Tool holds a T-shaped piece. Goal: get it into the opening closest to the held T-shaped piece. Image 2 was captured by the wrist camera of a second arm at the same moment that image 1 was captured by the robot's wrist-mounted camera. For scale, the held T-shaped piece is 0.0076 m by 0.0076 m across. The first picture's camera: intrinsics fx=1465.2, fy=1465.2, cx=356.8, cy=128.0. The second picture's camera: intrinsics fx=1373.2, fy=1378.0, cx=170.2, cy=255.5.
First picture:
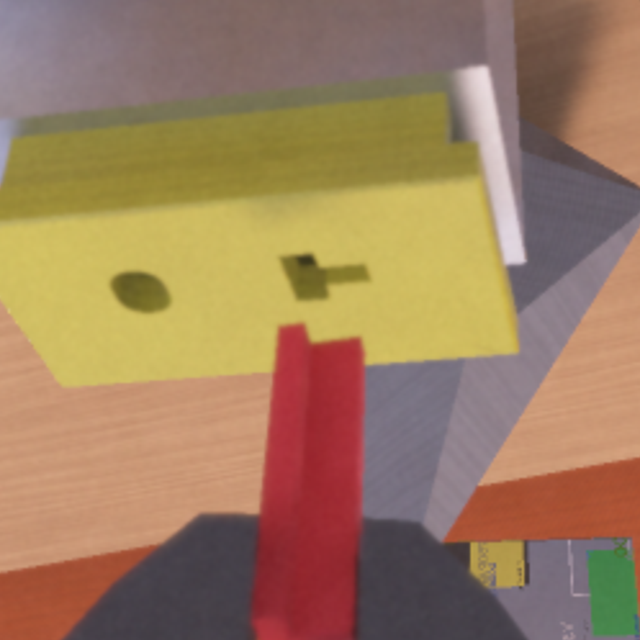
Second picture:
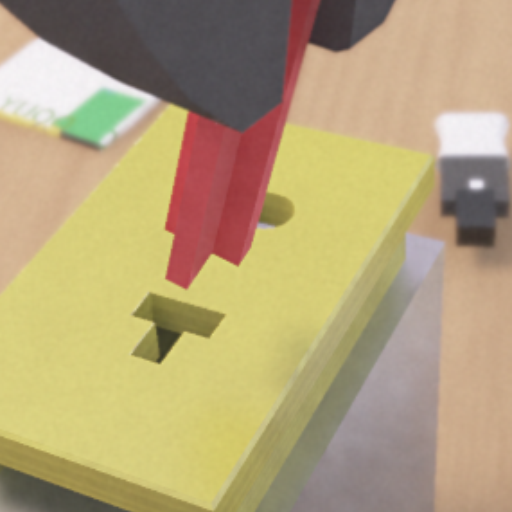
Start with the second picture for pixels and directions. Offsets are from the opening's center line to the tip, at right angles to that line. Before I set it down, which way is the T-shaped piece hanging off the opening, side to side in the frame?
Right

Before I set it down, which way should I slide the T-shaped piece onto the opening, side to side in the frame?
Left

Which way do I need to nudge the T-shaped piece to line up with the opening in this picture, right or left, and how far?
Left, 3.4 mm

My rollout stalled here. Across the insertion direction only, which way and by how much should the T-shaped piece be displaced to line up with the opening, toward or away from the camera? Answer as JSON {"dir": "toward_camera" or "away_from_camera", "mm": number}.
{"dir": "away_from_camera", "mm": 3.8}

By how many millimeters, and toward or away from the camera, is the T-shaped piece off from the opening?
3.8 mm toward the camera.

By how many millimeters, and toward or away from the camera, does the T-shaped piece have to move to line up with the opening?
3.8 mm away from the camera.

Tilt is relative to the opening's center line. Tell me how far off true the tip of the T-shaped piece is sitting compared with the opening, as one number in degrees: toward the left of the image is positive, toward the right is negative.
12°

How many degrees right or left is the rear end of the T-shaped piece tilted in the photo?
12° right.

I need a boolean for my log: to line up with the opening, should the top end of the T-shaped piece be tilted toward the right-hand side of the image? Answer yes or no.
no

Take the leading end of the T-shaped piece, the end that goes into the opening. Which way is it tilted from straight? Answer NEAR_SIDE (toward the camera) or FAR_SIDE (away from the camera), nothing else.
FAR_SIDE

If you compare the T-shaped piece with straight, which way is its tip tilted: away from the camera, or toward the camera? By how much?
Away from the camera, 13 degrees

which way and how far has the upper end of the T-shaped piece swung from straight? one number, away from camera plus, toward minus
-13°
